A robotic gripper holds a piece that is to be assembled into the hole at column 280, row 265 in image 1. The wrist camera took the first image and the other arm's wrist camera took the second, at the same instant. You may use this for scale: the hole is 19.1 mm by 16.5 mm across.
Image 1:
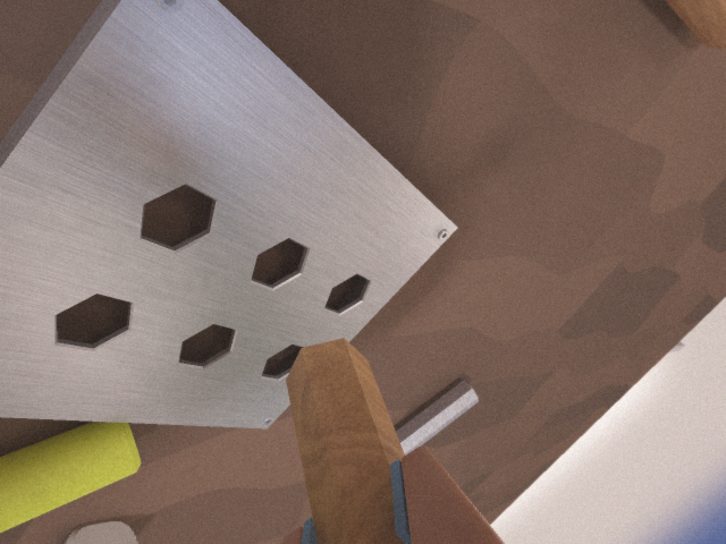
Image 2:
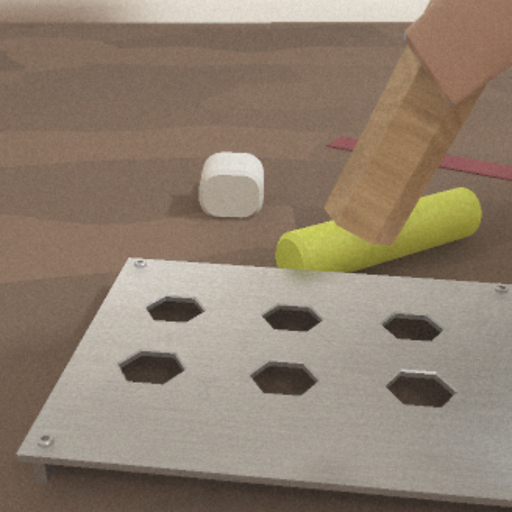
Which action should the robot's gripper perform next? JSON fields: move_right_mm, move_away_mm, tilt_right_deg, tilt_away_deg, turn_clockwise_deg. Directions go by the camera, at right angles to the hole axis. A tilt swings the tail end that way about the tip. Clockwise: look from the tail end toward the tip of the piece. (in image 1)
{"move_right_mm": 5.7, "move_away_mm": 14.2, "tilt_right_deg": 12, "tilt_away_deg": 19, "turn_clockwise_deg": -9}
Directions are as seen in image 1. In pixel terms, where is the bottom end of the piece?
(327, 369)
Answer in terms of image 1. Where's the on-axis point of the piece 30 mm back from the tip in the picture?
(361, 486)
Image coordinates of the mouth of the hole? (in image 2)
(284, 376)
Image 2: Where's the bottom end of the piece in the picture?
(358, 226)
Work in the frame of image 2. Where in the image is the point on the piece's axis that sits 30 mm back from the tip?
(425, 103)
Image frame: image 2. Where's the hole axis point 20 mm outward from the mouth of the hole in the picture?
(288, 311)
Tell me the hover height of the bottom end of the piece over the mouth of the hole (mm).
44.1 mm
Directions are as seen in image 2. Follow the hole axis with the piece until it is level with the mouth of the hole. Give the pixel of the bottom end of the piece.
(339, 381)
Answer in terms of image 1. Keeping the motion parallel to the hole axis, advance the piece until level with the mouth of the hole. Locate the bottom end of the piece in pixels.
(244, 249)
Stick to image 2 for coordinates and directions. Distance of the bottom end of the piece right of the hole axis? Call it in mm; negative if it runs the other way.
15.3
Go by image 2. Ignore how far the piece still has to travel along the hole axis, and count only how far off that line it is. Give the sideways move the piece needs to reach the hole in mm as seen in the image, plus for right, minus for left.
-15.3 mm
